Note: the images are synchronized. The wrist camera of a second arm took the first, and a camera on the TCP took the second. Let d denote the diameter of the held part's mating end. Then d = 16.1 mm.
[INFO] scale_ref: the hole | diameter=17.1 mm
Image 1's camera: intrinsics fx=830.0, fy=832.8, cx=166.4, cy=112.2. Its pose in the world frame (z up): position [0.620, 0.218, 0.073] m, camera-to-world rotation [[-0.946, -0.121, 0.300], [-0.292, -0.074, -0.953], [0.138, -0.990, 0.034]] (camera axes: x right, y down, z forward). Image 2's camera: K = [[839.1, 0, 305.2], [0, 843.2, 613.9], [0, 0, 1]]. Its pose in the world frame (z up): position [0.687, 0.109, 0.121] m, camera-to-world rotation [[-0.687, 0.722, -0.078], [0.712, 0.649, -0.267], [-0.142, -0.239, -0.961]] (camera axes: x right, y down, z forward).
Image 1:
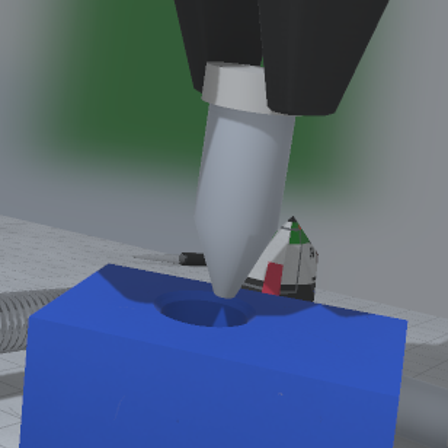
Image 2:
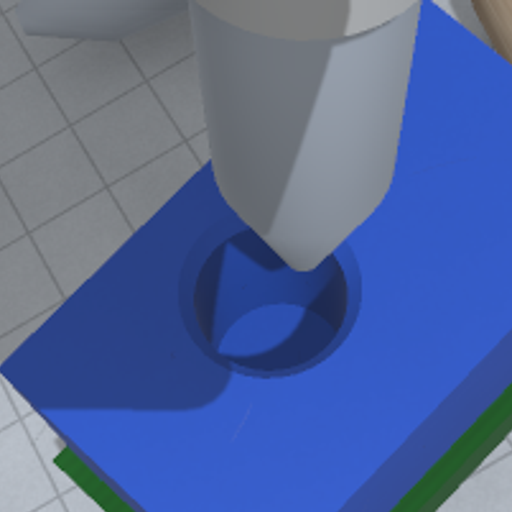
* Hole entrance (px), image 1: [204, 307]
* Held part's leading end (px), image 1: [224, 294]
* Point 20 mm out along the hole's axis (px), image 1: [215, 206]
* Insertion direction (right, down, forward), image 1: [-0.09, 0.99, 0.11]
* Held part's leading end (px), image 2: [302, 253]
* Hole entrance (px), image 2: [269, 289]
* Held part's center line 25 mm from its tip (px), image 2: [304, 57]
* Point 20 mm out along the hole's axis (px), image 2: [252, 168]
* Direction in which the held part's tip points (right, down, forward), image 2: [-0.01, 0.17, 0.99]
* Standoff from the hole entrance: 0.0038 m
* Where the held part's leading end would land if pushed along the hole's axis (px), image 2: [304, 273]
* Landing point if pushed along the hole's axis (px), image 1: [222, 313]

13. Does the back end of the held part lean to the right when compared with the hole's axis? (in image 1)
Yes

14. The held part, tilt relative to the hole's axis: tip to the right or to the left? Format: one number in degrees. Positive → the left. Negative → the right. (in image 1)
+3

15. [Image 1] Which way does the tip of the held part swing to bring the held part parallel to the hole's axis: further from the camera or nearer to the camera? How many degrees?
Nearer, 1°

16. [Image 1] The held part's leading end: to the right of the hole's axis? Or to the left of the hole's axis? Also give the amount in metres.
Right, 0.0035 m

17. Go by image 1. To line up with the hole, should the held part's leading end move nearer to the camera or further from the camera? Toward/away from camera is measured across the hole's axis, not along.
Further

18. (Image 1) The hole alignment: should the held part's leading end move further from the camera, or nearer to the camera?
Further
